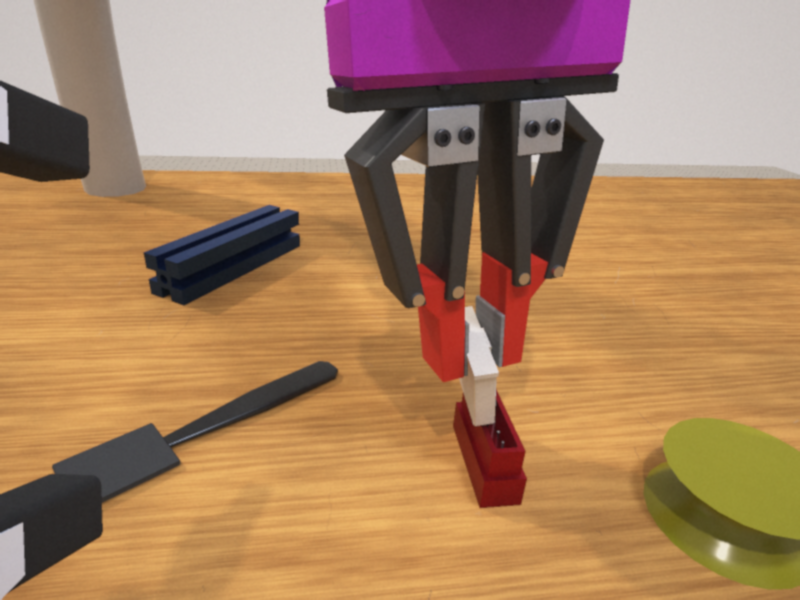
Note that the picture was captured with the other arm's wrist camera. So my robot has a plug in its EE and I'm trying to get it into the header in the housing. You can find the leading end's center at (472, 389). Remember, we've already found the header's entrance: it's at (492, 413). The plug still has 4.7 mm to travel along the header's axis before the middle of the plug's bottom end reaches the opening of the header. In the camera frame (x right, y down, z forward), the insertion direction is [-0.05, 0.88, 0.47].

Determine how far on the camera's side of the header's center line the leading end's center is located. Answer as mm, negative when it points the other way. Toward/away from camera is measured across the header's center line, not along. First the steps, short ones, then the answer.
Leading end at (472, 389), header at (492, 413)
Gap along the axis ≈ 4.7 mm
Pushed straight in, it lands at (471, 398)
Its miss has a component of 11.5 px further from the camera
Scale that way ≈ 1.49 px/mm
Offset = 11.5 / 1.49 = 7.7 mm
So: -7.7
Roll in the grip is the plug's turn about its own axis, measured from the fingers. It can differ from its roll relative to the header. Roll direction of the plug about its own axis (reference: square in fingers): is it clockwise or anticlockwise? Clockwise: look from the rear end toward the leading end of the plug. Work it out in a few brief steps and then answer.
Across its leading end, its midline runs from (462, 391) to (482, 388)
Square in the fingers, that would run from (463, 392) to (481, 386)
So it's rolled about 14° clockwise
So: Clockwise
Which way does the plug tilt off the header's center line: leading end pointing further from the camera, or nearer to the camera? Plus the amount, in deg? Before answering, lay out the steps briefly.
Leading end at (472, 389)
20 mm back along its center line: (472, 354)
If it were straight, that would be at (478, 350)
The difference has a component of 4.8 px nearer to the camera
At about 1.34 px/mm, that's 4.8 / 1.34 = 3.6 mm
Its rear end leans asin(3.6 / 20) = 10° that way, so its leading end points further from the camera
So: Further, 10°
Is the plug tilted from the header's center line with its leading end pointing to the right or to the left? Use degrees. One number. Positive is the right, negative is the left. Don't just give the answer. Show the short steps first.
Leading end at (472, 389)
20 mm back along its center line: (472, 354)
If it were straight, that would be at (478, 350)
The difference has a component of 4.3 px to the left
At about 2.49 px/mm, that's 4.3 / 2.49 = 1.7 mm
Its rear end leans asin(1.7 / 20) = 5° that way, so its leading end points to the right
So: 5
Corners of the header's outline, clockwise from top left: (470, 385), (489, 384), (518, 447), (496, 448)
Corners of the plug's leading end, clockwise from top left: (453, 360), (471, 357), (494, 423), (473, 426)
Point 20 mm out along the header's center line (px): (499, 374)
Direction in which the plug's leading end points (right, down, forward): [0.07, 0.80, 0.60]
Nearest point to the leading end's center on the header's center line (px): (493, 405)
